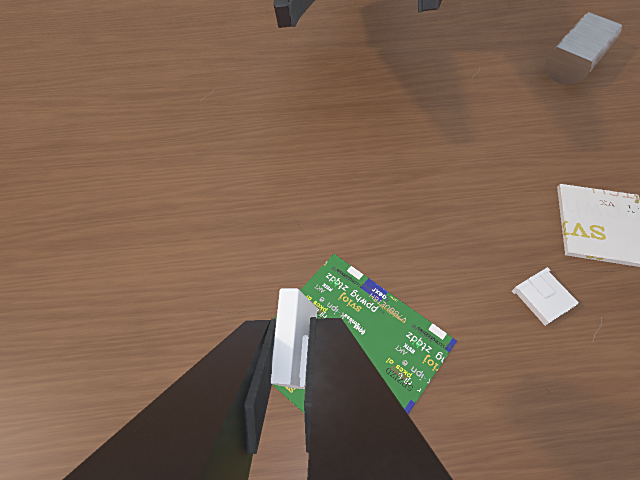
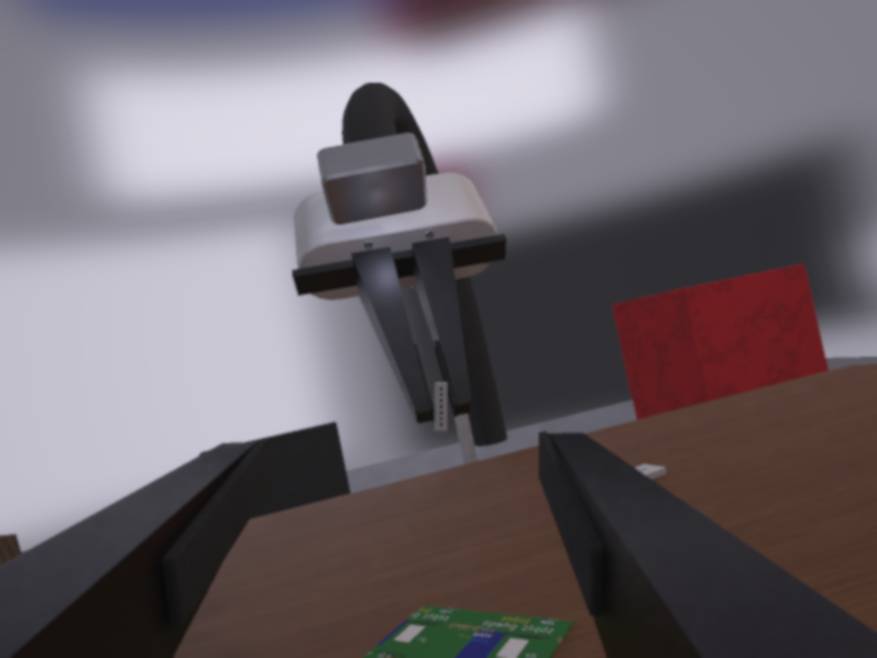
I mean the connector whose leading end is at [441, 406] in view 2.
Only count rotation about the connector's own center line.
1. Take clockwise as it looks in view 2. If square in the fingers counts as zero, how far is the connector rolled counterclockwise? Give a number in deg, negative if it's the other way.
-12
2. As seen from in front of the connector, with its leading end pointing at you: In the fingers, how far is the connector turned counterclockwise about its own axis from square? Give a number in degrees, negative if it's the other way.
-12
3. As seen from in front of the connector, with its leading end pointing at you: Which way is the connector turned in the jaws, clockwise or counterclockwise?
clockwise
